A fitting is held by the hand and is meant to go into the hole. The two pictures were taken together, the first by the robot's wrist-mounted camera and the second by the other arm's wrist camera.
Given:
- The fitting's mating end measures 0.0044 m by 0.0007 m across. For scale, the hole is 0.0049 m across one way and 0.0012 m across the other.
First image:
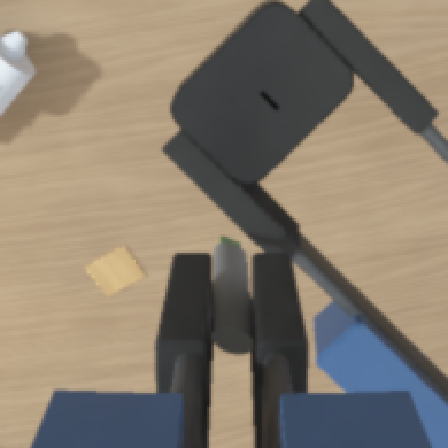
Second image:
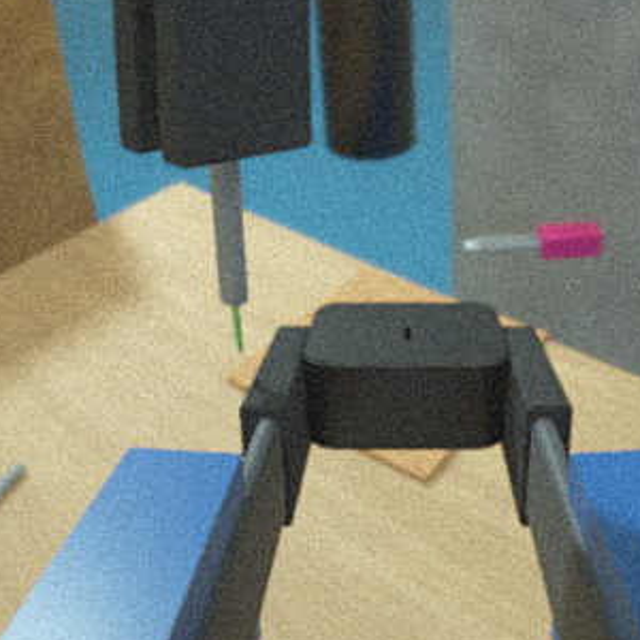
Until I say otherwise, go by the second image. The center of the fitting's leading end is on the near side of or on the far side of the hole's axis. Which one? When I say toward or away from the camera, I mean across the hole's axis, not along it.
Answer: Near side

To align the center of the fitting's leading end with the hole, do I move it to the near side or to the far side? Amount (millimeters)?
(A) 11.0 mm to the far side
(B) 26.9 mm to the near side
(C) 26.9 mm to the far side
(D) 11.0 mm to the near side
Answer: A

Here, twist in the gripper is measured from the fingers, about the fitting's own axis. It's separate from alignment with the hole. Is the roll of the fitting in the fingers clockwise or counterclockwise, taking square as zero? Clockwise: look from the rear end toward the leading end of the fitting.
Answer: Clockwise

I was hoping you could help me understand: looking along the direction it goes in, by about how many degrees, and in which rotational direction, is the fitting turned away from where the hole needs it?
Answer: 21° counterclockwise

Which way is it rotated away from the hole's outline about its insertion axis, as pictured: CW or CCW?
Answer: CCW

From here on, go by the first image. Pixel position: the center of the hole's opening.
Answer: (269, 100)

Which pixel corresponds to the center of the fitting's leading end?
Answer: (230, 240)

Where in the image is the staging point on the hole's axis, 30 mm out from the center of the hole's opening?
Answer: (277, 129)

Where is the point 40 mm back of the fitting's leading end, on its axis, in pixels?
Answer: (232, 323)

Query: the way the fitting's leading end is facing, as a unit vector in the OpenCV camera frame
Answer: [-0.01, -0.19, 0.98]

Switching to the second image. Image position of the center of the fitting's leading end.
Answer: (238, 346)

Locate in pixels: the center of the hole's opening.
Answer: (407, 333)

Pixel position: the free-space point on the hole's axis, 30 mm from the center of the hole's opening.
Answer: (407, 154)

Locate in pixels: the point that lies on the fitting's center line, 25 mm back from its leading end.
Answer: (225, 183)

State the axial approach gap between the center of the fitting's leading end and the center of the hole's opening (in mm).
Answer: 4.1 mm

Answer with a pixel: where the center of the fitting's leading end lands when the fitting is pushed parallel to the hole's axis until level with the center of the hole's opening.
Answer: (240, 371)

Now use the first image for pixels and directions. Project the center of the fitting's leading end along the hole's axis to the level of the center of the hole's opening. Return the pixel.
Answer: (230, 234)

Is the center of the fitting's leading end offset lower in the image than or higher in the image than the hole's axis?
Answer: Lower

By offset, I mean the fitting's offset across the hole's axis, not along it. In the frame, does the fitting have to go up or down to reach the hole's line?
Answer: It has to go up in the frame.
